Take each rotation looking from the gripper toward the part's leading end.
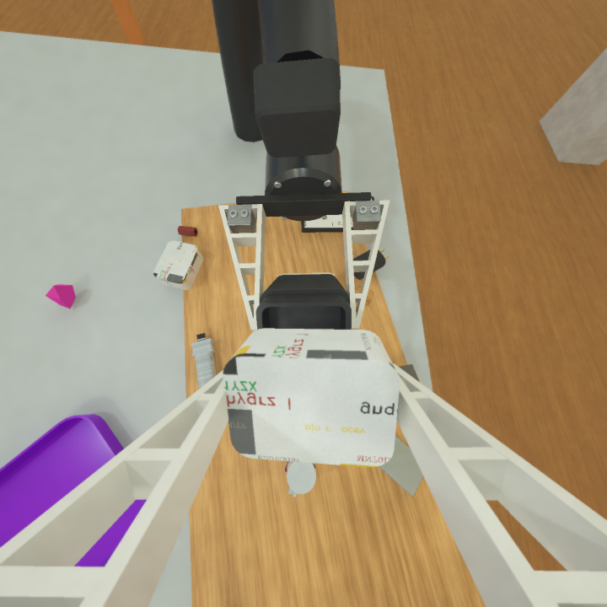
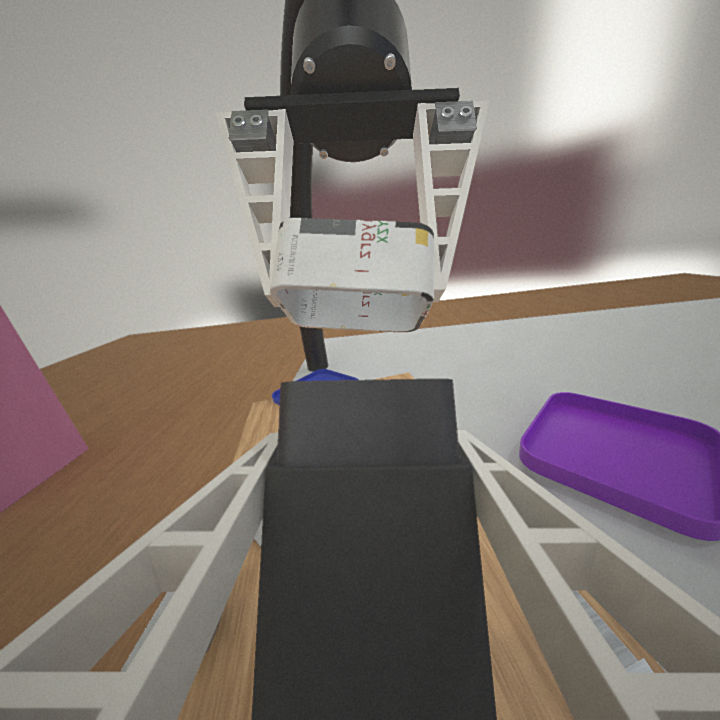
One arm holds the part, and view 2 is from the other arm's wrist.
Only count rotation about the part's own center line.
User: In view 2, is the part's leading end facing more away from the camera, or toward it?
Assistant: toward
